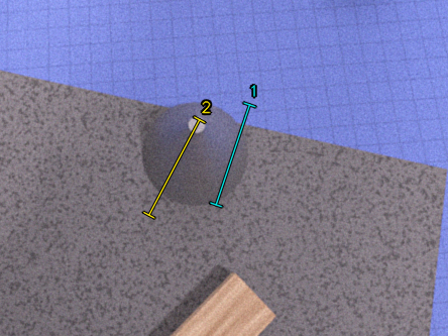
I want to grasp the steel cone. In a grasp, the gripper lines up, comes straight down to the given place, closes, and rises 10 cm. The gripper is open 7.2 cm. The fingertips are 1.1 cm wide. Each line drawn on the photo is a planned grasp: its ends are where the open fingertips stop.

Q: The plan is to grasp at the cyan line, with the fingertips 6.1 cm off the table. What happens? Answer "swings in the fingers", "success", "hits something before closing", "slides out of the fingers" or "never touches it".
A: never touches it
